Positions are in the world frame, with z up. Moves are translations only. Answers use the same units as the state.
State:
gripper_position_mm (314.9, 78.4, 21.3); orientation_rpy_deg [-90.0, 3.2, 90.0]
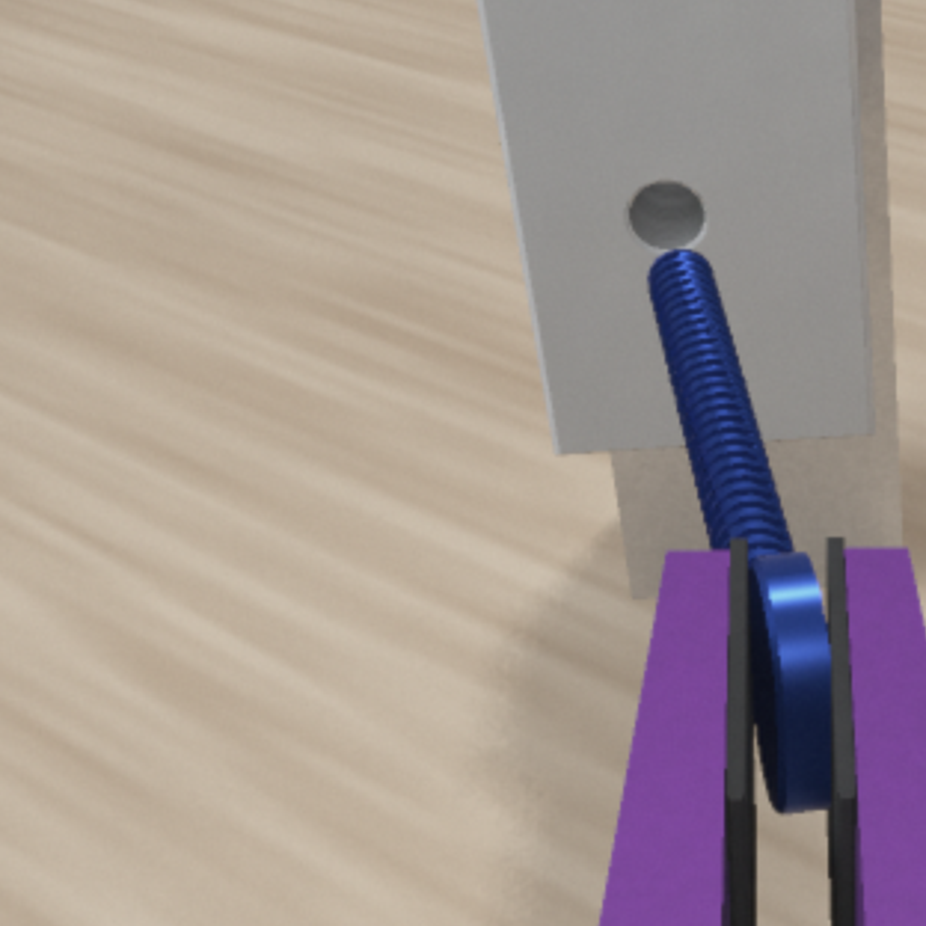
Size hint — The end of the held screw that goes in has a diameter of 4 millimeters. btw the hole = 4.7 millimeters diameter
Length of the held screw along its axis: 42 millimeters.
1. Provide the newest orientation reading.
[-90.0, 3.2, 90.0]
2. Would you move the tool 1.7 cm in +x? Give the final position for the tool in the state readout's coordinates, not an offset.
(331.9, 78.4, 21.3)
